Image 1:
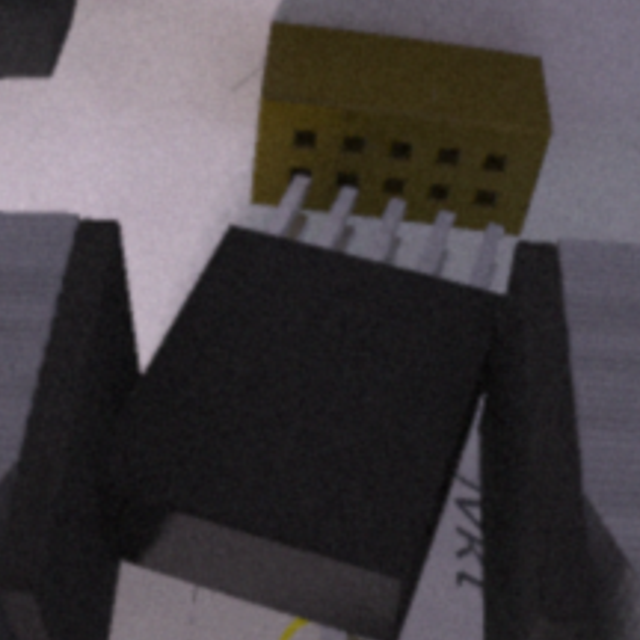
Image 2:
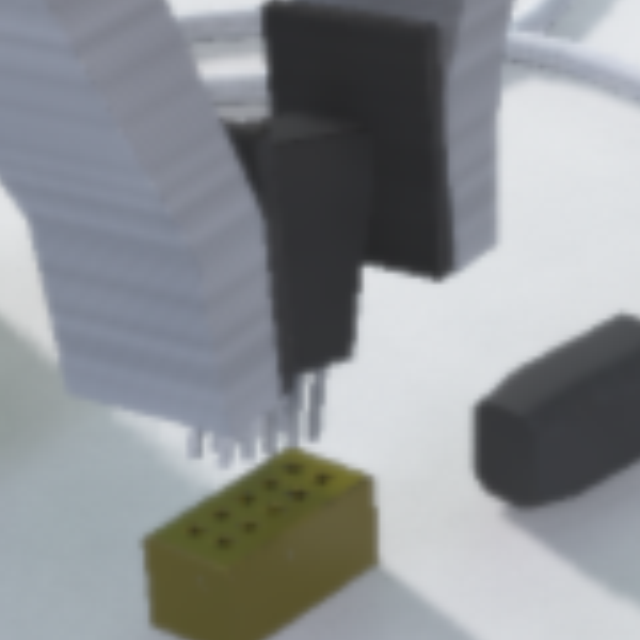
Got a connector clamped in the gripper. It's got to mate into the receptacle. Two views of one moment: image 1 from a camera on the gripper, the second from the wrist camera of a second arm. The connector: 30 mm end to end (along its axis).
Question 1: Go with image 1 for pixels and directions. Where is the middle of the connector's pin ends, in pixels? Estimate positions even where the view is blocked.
x=396, y=224
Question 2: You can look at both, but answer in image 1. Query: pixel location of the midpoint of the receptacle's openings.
x=397, y=170
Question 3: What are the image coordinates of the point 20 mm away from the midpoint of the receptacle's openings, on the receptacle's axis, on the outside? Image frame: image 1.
x=396, y=372
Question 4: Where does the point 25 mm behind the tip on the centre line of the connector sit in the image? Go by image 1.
x=272, y=499
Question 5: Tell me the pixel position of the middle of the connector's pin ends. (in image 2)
x=254, y=448
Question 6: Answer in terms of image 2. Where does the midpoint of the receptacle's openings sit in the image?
x=259, y=503
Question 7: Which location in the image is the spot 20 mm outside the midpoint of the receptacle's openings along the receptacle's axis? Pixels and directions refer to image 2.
x=244, y=313
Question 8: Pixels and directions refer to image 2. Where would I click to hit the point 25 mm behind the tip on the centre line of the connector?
x=279, y=182
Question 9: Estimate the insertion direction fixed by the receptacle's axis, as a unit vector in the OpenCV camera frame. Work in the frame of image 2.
[0.06, 0.83, 0.56]
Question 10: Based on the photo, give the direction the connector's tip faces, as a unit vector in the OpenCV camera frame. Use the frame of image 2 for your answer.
[-0.10, 0.93, 0.35]
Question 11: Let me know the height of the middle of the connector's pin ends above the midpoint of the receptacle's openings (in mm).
5.9 mm
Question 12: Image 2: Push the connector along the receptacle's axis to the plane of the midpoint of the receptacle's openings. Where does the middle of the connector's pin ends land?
x=258, y=503
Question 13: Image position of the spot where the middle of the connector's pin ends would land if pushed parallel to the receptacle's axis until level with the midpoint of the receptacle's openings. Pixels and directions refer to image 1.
x=396, y=171
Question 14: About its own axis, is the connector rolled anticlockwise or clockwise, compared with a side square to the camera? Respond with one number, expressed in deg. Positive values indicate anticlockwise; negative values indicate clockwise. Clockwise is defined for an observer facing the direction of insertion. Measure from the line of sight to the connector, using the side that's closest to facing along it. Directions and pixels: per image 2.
-34
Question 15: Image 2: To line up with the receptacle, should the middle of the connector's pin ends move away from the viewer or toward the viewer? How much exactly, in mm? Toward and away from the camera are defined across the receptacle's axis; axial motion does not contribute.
toward, 0.1 mm
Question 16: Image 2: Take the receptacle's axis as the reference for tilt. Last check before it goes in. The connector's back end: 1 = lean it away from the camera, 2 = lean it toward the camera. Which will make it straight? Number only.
2
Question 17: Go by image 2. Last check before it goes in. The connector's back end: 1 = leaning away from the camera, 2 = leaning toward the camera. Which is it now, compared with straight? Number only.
1
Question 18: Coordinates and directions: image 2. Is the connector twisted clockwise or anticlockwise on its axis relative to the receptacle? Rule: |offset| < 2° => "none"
anticlockwise
